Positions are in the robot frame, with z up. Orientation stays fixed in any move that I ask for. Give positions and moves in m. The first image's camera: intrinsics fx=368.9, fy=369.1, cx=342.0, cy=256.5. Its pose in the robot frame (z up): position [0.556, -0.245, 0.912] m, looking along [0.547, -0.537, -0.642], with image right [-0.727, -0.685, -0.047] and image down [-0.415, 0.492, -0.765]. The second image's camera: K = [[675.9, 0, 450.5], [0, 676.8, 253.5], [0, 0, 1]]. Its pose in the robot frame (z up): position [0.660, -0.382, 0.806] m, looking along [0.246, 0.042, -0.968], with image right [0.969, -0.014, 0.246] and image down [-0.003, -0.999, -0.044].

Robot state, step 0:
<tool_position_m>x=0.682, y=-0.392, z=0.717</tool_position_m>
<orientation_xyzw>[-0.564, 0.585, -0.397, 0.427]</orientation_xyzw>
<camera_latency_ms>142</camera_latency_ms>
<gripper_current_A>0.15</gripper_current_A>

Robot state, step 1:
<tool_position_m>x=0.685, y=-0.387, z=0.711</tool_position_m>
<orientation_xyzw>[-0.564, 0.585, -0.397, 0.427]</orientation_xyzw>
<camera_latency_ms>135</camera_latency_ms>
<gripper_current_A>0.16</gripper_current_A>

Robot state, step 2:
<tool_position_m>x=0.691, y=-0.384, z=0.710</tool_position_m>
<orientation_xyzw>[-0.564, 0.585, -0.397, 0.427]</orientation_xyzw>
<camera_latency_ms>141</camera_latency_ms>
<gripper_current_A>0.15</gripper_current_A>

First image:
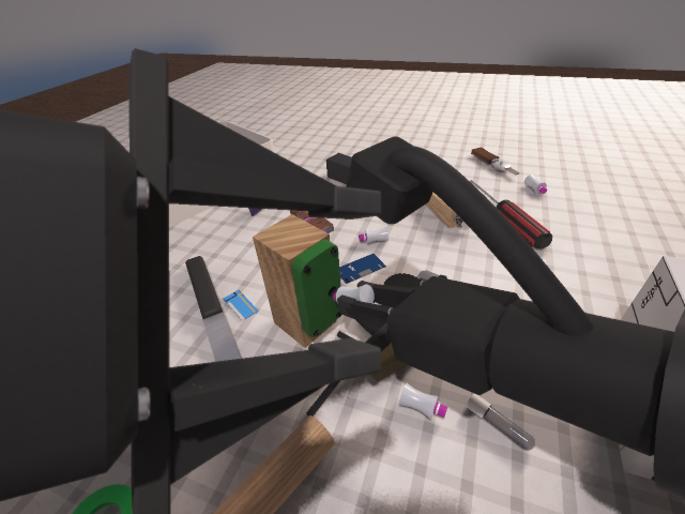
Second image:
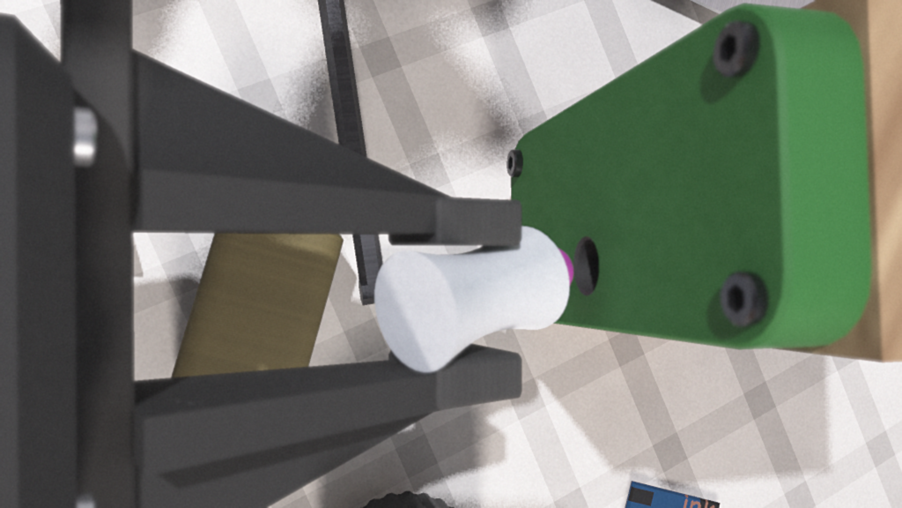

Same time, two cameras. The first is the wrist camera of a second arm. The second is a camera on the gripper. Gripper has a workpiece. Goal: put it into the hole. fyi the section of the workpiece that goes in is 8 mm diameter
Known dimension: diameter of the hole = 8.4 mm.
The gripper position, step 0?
x=0.682, y=-0.392, z=0.717
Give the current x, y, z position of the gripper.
x=0.691, y=-0.384, z=0.710
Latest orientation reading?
[-0.564, 0.585, -0.397, 0.427]
